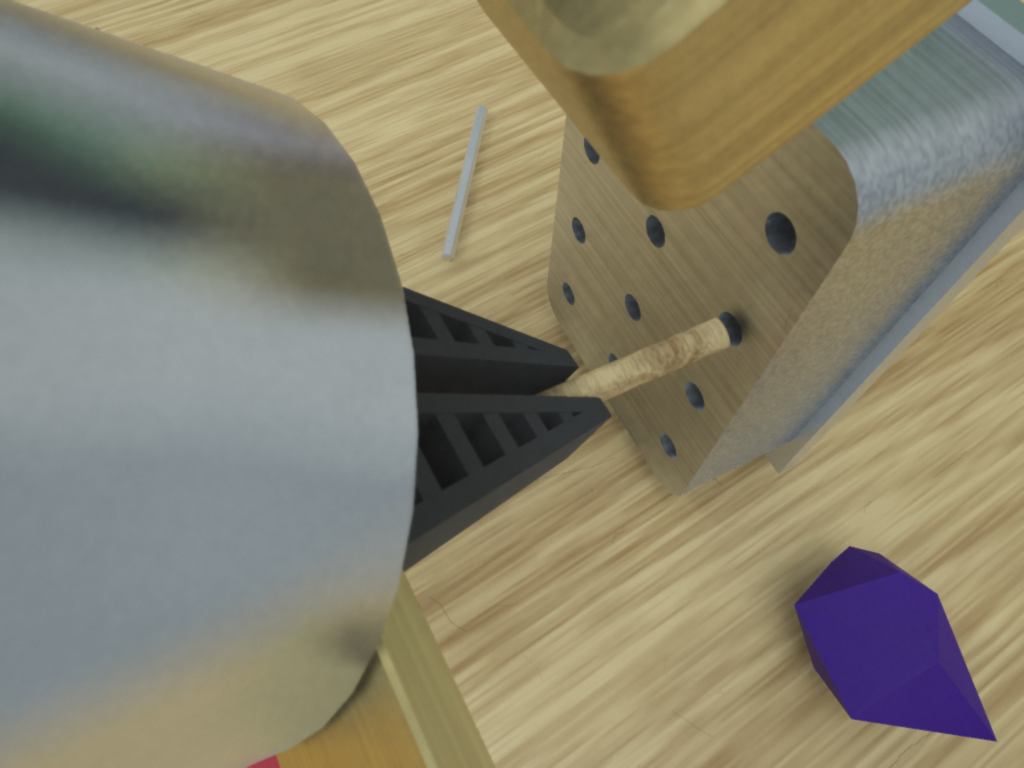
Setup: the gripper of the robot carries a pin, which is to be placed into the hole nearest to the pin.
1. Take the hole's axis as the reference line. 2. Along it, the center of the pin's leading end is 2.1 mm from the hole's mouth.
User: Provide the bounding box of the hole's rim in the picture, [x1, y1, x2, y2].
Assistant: [718, 311, 742, 346]
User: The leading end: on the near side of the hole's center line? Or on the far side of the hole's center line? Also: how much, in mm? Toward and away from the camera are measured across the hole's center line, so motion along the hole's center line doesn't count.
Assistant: 0.4 mm to the near side
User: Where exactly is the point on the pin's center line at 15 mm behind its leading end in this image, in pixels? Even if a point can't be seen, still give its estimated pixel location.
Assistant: [643, 366]
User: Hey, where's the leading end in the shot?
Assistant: [721, 332]
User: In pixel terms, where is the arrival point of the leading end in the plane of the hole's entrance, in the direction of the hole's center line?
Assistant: [731, 328]
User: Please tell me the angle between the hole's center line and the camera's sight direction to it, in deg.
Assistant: 59
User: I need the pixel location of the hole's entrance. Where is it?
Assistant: [730, 329]
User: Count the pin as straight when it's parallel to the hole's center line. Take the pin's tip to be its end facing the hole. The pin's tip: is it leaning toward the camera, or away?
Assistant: toward
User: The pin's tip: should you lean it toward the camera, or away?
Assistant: away
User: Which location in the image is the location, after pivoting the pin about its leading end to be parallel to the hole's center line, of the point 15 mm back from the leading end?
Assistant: [648, 364]
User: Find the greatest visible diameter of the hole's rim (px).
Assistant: 37
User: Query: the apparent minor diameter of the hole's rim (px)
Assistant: 20
